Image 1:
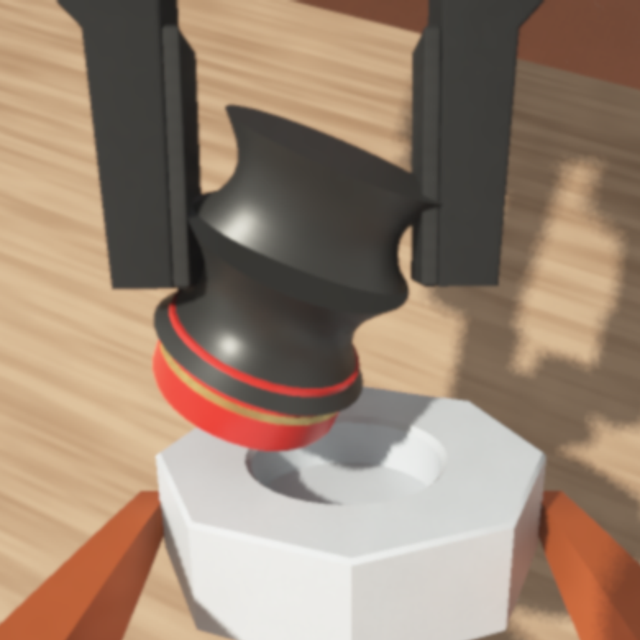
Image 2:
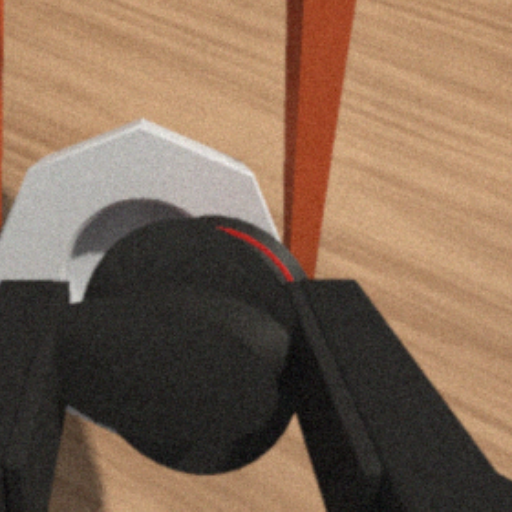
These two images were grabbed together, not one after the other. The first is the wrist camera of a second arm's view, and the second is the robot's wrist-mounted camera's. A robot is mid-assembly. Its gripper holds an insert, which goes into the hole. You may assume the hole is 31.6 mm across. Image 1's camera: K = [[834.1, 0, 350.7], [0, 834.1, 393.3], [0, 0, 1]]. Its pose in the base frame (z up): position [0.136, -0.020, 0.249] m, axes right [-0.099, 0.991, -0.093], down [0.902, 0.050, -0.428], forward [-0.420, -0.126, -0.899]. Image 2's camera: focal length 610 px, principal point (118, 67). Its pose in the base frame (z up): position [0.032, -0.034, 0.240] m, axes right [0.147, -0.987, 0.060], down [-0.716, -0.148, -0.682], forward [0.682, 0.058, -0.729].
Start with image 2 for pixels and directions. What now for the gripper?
Swing the insert's tail end 21 deg to the right and 14 deg further from the camera, pivoting on its leading end. Move the insert 16.3 mm to the left and 3.6 mm nearer to the camera. Then push it straight in.
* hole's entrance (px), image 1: (346, 455)
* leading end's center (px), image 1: (243, 391)
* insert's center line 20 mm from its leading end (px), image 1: (285, 287)
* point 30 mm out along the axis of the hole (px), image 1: (345, 278)
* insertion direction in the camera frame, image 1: [0.00, 0.93, 0.37]
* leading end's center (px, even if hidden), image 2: (231, 309)
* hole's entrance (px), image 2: (142, 280)
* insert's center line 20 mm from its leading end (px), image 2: (197, 331)
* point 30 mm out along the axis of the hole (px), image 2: (138, 346)
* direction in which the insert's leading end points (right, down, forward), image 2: [0.43, 0.18, 0.88]
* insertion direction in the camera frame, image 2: [0.06, 0.01, 1.00]
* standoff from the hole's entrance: 10.9 mm
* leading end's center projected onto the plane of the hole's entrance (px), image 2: (224, 288)
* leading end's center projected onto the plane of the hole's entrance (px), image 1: (246, 452)
